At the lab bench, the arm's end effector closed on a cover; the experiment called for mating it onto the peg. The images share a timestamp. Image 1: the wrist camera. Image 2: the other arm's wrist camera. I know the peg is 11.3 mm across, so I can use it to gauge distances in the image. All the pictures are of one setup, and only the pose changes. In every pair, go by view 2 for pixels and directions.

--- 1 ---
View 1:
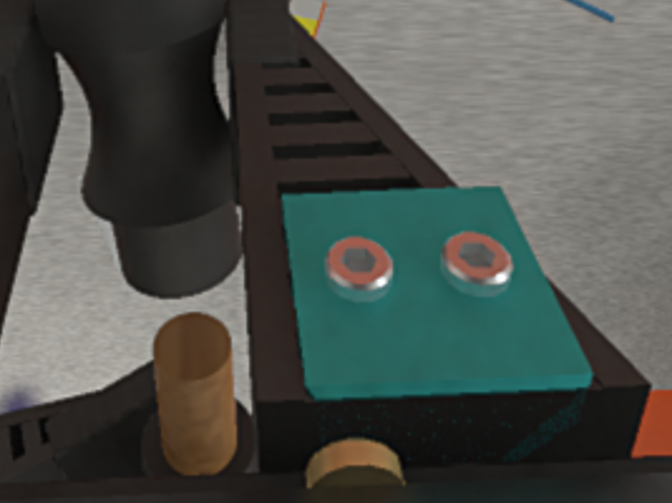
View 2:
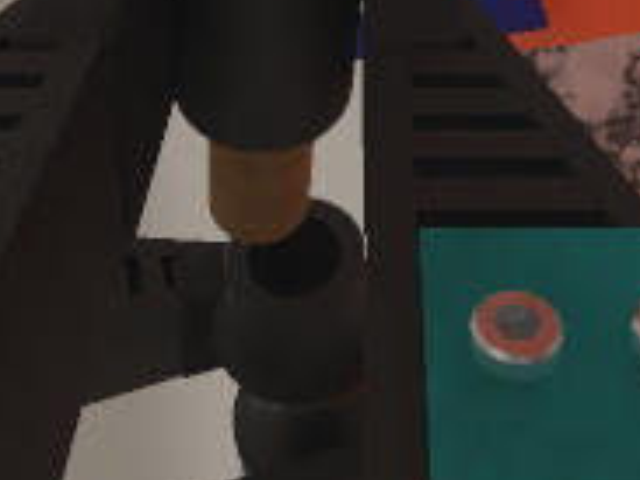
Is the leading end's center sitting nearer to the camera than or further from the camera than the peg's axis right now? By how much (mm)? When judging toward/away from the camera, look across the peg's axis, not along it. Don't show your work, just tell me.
1 mm further
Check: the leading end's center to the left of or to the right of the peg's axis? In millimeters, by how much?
4 mm right
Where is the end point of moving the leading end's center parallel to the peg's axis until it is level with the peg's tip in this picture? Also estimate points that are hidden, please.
(298, 194)

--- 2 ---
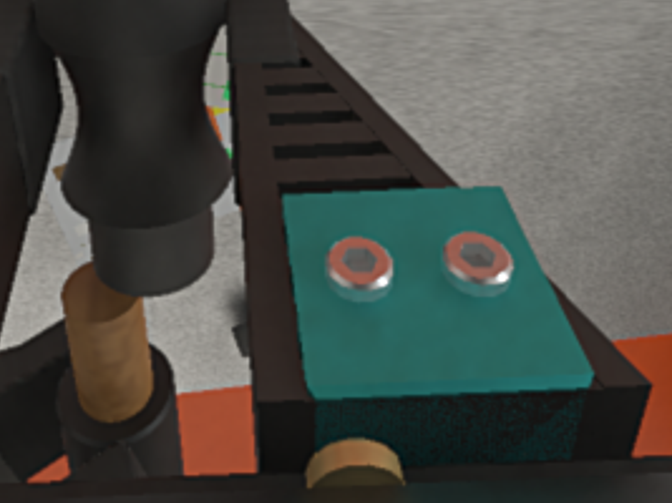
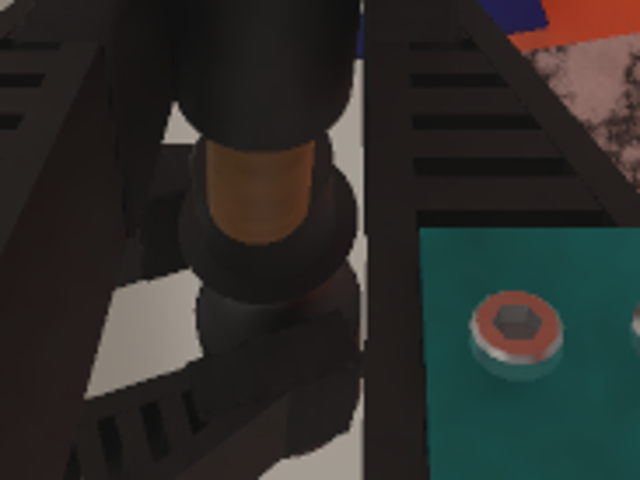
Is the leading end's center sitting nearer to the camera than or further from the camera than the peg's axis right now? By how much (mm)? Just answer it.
8 mm further
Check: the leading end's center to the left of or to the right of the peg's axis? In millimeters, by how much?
0 mm
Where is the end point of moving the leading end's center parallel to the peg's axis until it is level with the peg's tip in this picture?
(262, 140)

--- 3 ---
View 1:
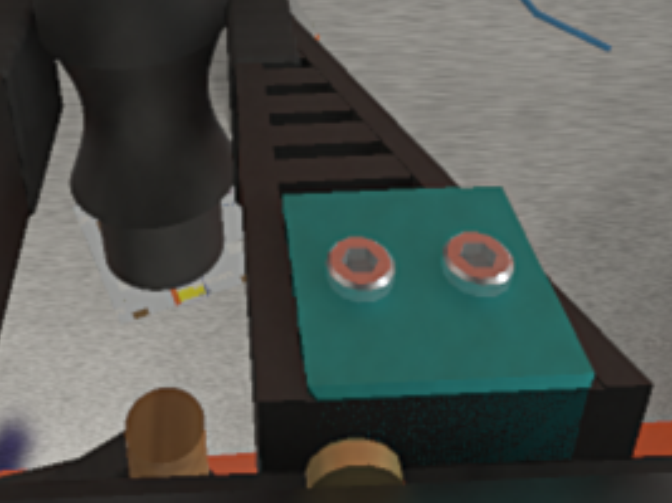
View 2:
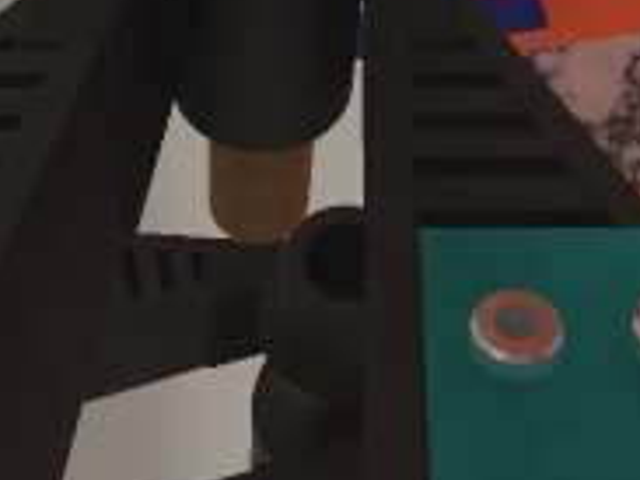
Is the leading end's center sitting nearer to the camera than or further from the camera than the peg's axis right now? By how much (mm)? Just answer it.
5 mm further
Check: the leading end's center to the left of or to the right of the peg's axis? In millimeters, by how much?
11 mm right
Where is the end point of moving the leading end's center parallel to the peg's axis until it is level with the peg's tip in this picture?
(361, 167)

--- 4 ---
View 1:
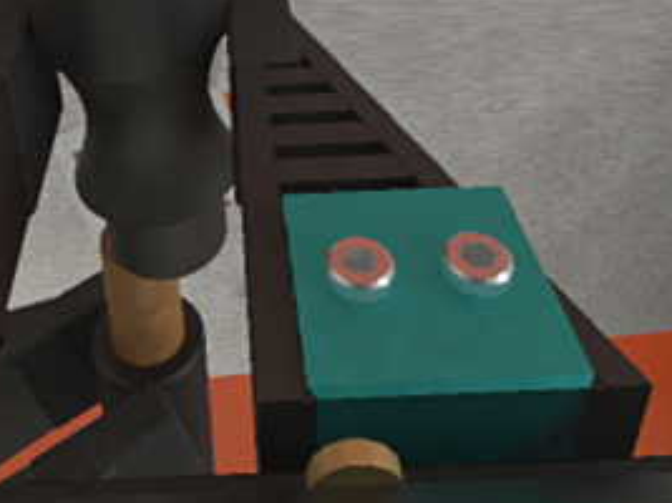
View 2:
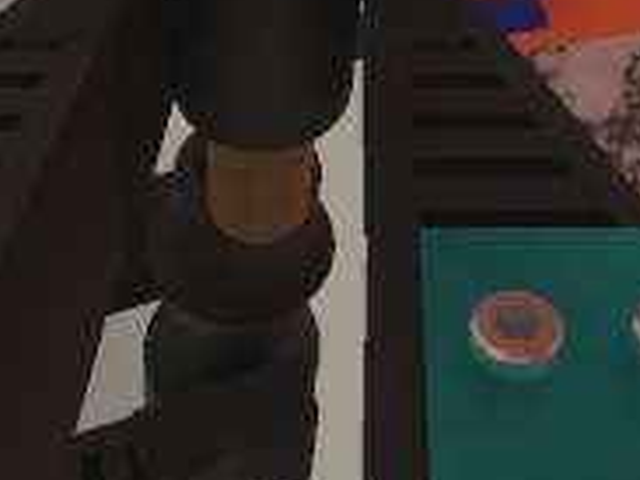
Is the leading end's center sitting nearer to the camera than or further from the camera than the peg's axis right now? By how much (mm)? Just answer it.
5 mm further
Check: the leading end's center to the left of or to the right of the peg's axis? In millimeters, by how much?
1 mm left
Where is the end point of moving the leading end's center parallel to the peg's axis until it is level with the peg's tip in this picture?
(247, 165)

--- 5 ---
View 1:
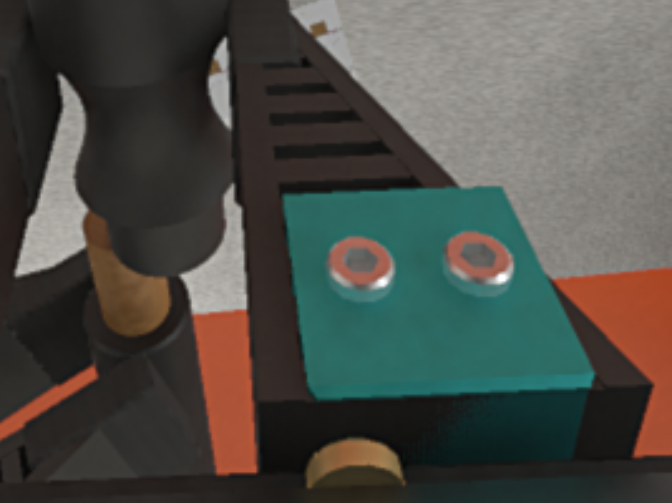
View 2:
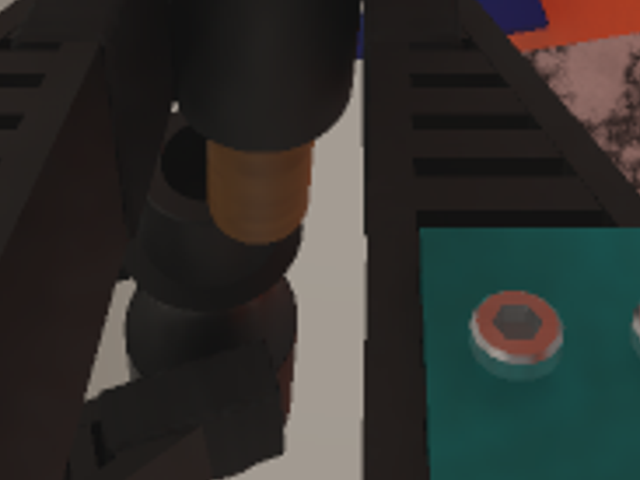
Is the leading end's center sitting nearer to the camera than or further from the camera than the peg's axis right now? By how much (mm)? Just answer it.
7 mm further
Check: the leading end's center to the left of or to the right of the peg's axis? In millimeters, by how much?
6 mm left
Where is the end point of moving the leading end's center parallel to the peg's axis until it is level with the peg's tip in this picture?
(210, 150)
